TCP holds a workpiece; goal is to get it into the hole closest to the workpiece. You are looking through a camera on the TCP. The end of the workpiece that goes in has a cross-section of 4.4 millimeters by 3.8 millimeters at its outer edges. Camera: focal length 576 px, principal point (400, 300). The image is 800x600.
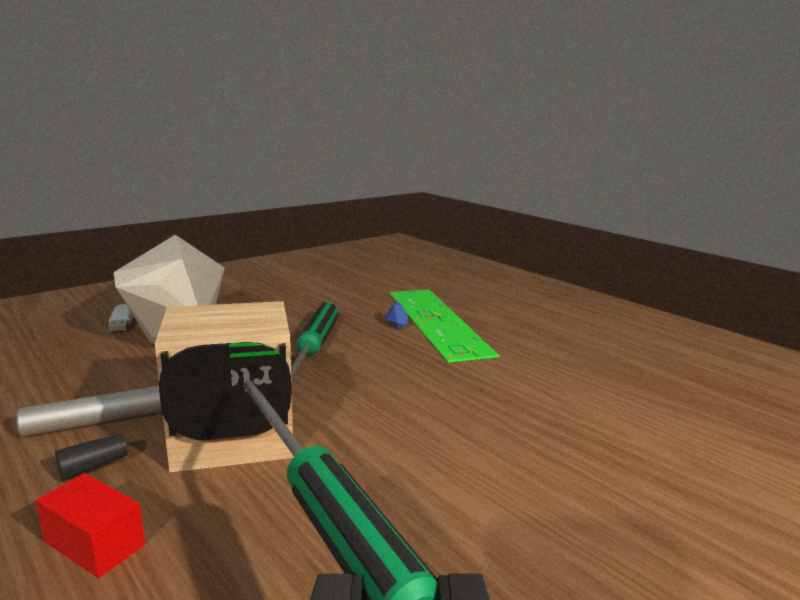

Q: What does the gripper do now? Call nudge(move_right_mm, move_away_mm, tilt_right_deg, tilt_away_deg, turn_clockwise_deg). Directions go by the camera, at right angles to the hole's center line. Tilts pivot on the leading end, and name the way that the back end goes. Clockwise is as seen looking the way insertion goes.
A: nudge(1.9, -0.3, -16, 2, 2)

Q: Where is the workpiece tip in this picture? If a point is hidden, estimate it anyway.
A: (247, 383)

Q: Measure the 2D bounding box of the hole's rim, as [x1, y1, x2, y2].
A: [246, 363, 257, 372]

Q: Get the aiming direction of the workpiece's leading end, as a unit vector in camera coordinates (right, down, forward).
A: [-0.51, -0.28, 0.81]

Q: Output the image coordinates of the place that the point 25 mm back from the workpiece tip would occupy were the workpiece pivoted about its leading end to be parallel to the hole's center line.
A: (248, 413)

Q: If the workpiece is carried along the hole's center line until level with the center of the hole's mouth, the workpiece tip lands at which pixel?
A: (247, 368)
